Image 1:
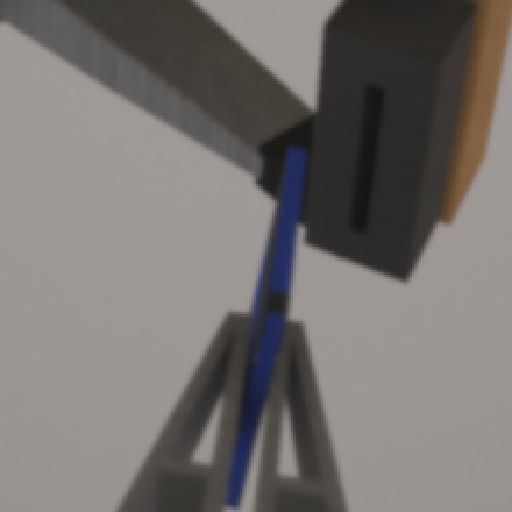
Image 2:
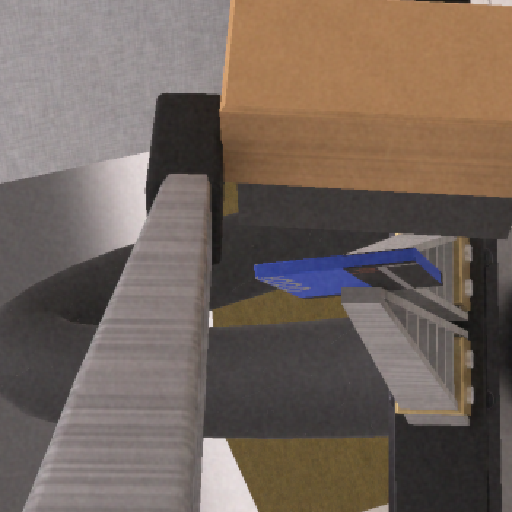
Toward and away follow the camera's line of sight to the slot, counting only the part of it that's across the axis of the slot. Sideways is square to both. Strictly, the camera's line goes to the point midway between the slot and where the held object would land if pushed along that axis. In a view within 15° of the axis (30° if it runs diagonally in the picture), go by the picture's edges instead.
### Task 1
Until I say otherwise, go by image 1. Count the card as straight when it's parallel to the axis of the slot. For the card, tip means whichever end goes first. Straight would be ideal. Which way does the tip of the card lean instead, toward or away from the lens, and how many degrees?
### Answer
Away from the lens, 20°

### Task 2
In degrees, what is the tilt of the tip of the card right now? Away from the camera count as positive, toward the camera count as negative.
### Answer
+20°

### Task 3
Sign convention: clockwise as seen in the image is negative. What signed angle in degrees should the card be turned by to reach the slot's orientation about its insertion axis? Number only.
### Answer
5

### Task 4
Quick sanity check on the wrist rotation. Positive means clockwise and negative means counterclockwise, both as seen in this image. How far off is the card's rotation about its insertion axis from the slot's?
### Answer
5°

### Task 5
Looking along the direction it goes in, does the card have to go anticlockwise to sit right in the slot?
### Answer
Yes

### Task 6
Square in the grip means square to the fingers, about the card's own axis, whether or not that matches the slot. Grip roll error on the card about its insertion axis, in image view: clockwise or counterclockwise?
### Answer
clockwise

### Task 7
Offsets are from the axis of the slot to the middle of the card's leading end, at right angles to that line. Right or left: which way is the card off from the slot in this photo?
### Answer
It's off to the left.

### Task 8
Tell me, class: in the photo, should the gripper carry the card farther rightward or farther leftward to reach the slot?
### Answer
It should carry it farther rightward.

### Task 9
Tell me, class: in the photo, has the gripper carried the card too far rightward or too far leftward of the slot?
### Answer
It has carried it too far leftward.

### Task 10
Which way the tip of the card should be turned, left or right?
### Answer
It should be turned to the right.

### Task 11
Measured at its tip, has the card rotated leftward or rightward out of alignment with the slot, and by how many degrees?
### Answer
Leftward, 14°

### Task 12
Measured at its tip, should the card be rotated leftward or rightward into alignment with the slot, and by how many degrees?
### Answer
Rightward, 14°

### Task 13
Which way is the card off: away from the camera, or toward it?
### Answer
away
